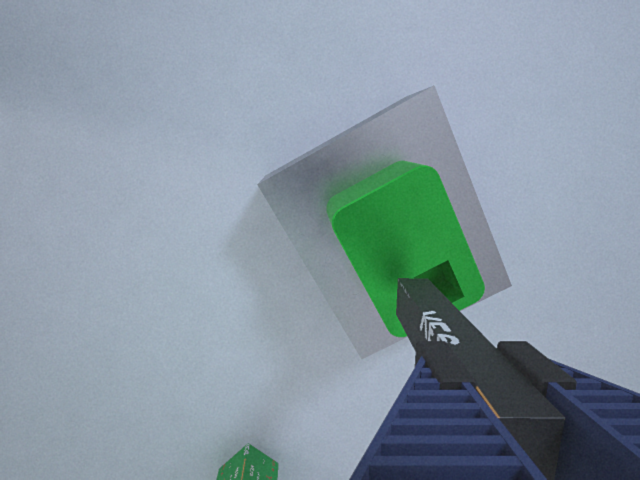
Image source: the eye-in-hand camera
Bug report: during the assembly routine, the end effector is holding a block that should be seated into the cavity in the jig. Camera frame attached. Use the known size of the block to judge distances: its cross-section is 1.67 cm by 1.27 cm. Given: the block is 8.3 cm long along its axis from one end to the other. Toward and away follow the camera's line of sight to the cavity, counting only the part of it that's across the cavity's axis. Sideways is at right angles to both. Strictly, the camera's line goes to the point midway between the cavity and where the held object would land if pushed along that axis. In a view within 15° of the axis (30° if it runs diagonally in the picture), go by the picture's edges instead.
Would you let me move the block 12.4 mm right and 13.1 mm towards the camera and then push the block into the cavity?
Not yet. That move goes the wrong way. Tilt the block's back end 7° away from the camera, pivoting on its tip. Twist it 28° counterclockwise, as seen from its back end. Shift the block 12.4 mm right and 13.1 mm away from the camera. Then guide it straight in.
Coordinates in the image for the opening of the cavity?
(439, 287)
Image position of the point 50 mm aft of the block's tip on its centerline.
(457, 360)
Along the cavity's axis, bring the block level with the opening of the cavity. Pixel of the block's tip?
(402, 284)
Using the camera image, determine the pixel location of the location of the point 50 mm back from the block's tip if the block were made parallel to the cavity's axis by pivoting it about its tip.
(466, 374)
